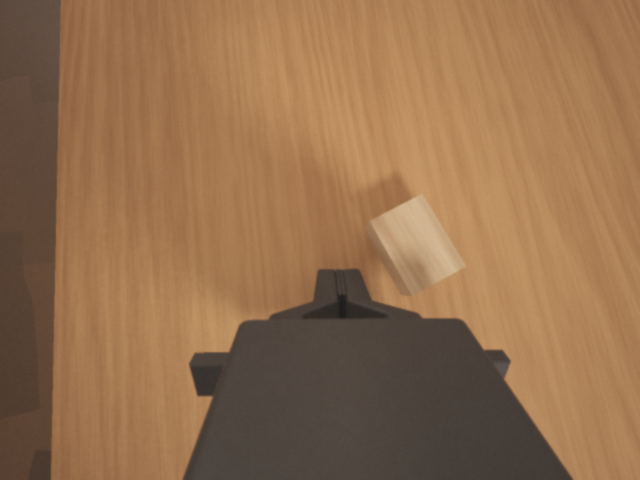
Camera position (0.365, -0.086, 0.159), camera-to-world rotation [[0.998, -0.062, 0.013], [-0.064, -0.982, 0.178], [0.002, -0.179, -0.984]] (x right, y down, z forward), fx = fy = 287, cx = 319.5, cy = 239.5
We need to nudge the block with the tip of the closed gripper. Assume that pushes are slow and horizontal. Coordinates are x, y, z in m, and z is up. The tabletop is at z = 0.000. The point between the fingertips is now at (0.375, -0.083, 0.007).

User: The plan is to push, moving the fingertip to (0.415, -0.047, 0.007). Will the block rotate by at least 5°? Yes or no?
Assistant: Yes
